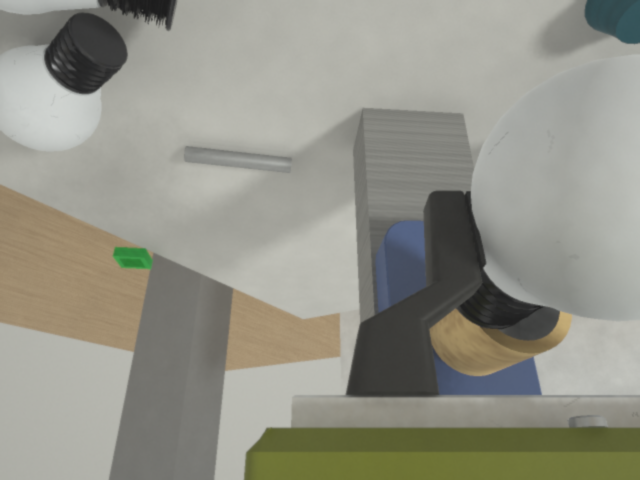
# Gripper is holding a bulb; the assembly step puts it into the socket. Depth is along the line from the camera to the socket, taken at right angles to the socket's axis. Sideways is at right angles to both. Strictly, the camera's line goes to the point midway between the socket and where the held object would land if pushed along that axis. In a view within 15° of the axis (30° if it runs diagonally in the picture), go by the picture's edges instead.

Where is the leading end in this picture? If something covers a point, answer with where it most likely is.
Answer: [485, 290]
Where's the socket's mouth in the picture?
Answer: [518, 299]
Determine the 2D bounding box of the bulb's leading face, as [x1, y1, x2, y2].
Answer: [448, 257, 522, 327]
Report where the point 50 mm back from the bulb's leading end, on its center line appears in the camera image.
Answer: [584, 209]
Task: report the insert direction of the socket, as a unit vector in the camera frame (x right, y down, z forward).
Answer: [-0.08, 0.45, 0.89]
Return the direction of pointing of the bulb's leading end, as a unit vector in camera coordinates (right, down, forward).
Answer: [-0.08, 0.45, 0.89]
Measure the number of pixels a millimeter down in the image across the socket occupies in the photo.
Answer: 3.3
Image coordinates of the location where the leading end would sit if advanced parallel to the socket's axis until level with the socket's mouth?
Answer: [482, 293]
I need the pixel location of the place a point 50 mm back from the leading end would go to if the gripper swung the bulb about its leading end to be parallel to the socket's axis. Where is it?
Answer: [584, 209]
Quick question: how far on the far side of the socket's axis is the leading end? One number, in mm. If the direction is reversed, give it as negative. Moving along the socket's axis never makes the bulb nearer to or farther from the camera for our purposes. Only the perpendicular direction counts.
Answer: -8.9
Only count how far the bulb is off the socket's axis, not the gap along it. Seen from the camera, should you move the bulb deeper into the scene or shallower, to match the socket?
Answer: Deeper
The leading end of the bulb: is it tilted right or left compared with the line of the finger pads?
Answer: Left
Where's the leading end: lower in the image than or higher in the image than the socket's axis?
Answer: Higher
